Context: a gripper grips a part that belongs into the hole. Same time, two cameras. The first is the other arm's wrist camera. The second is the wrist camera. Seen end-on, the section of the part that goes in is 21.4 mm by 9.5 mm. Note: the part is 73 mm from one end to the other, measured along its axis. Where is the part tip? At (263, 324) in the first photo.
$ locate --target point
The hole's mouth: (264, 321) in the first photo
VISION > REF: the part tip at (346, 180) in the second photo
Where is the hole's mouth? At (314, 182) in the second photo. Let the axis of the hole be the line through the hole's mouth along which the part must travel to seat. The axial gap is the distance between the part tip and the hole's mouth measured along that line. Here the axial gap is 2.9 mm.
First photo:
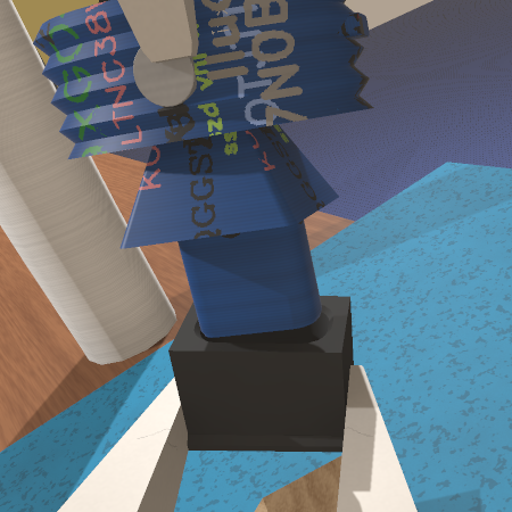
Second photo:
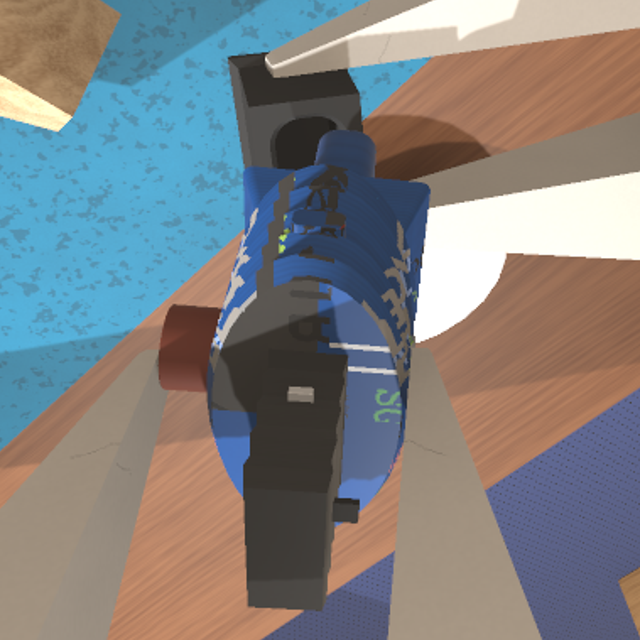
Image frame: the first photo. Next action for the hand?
Tilt the part's rear end 5 degrees right and 18 degrees closer to the camera, pivoting on its tip. Roll it 7 degrees counterclockwise, as seen from its rear end. Move the part 5 mm farther from the camera. Then slide it straight in.

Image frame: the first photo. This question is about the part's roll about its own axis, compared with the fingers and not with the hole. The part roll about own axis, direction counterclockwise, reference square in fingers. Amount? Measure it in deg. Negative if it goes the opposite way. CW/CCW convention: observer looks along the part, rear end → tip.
-7
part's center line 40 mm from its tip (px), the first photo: (208, 90)
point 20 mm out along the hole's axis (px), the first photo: (252, 224)
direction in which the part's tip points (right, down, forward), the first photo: [0.16, 0.95, 0.28]
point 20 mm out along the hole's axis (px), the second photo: (333, 235)
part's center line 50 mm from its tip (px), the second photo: (310, 401)
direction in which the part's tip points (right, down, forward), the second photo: [-0.02, -0.63, 0.78]
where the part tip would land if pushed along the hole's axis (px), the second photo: (343, 173)
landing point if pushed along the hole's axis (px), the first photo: (264, 337)

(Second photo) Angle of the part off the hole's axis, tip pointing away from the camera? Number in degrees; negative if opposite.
-6

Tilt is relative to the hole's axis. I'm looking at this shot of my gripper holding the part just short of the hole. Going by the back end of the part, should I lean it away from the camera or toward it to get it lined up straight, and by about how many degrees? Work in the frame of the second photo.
Toward the camera, 6°
